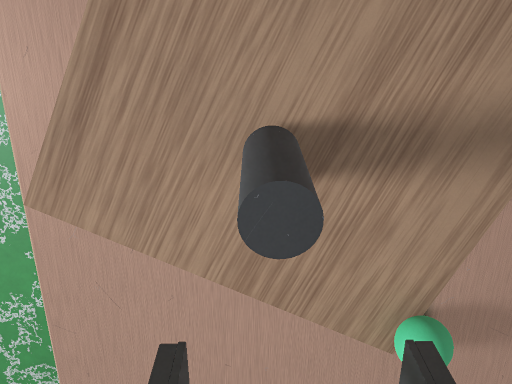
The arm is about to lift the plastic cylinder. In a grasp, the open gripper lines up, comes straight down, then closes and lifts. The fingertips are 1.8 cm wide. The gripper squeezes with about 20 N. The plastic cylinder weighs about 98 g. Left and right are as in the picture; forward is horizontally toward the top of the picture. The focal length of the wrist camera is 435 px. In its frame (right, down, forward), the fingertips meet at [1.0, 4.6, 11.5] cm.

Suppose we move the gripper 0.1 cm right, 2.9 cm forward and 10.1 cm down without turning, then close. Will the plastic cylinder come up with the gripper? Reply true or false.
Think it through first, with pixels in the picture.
Open fingertips: [218, 152] and [341, 151]
Their height above the table: 7.9 cm
Way in: clear.
The fingers overlap it by 2.3 cm from their tips.
They meet a corner or a slope.
That's too steep for friction to hold.
Answer: false
